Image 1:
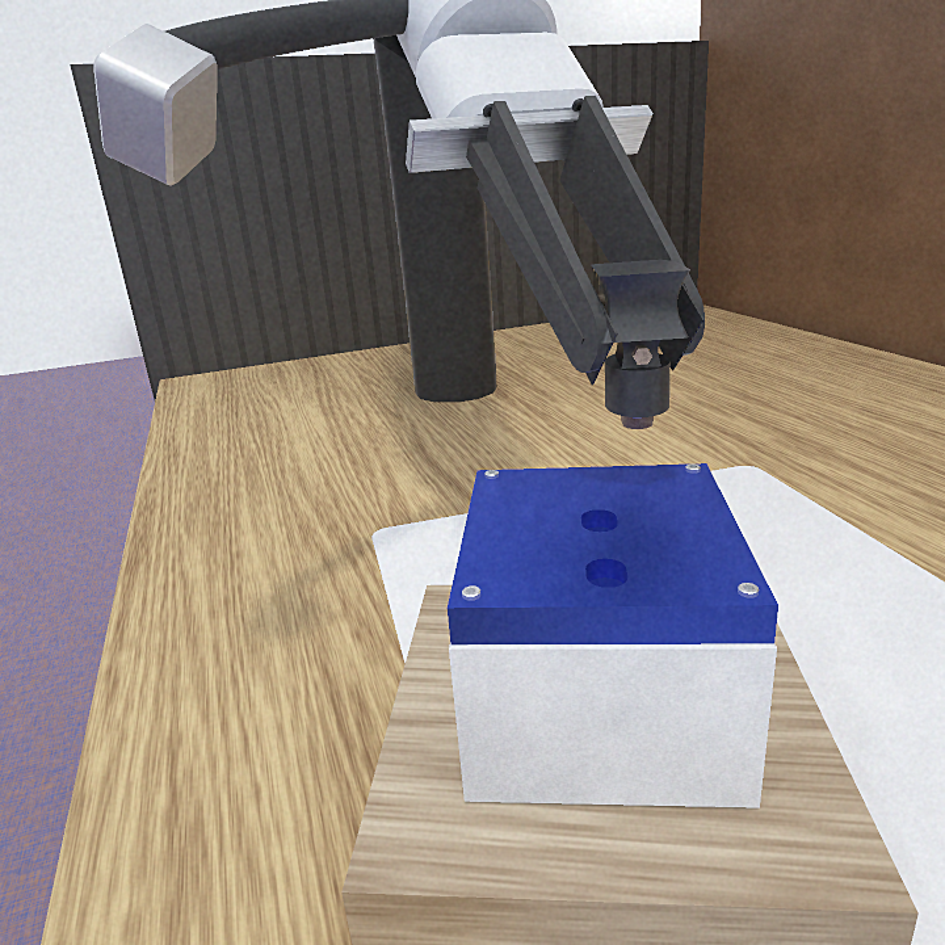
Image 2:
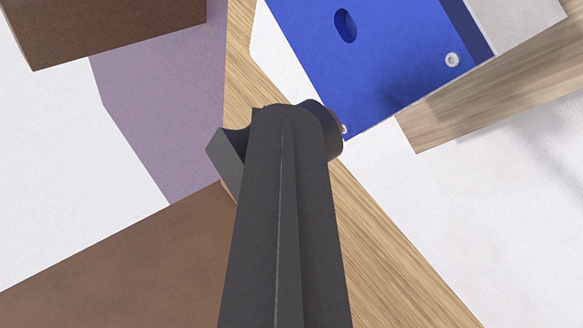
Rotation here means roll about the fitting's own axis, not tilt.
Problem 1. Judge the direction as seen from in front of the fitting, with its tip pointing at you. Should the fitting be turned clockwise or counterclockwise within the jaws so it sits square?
clockwise
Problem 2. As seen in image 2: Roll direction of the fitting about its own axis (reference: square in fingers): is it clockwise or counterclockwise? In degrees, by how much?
clockwise, 23.4°
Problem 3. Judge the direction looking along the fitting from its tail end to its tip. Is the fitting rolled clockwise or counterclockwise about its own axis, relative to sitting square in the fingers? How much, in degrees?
clockwise, 23.4°
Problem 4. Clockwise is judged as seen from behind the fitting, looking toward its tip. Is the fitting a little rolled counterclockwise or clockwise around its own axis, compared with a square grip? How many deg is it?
clockwise, 23.4°
